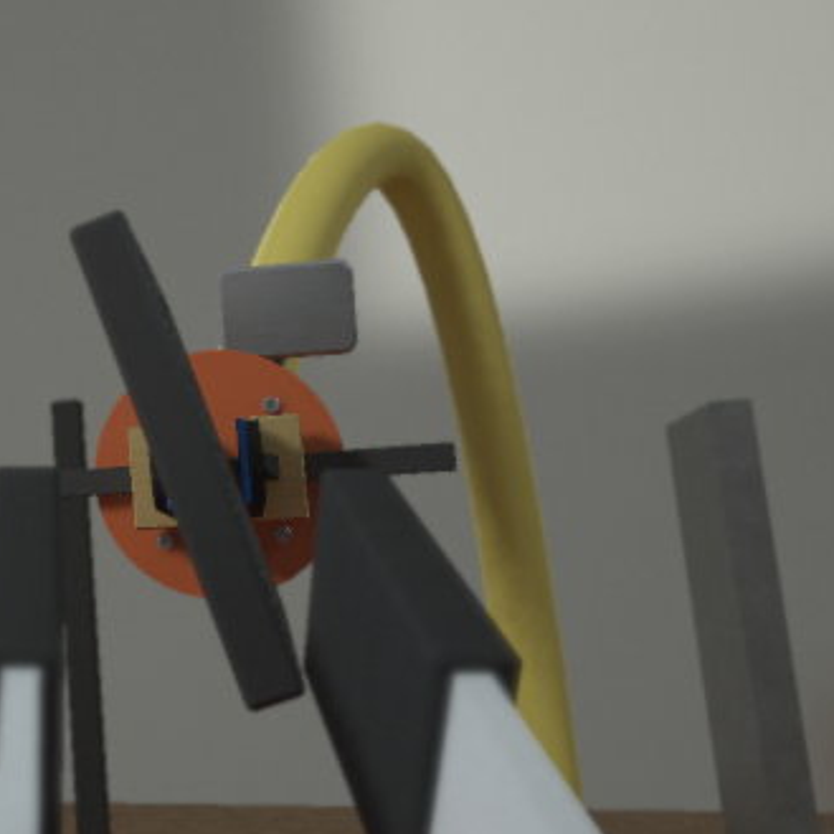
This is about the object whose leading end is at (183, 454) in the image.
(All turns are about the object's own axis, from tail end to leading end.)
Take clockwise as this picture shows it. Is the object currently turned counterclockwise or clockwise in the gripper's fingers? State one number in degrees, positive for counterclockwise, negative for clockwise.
16.0

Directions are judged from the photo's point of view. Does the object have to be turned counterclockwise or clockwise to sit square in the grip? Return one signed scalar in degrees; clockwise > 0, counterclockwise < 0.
16.0

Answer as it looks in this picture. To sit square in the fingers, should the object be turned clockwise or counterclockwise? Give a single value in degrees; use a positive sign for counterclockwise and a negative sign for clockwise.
-16.0

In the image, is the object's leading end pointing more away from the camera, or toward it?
toward
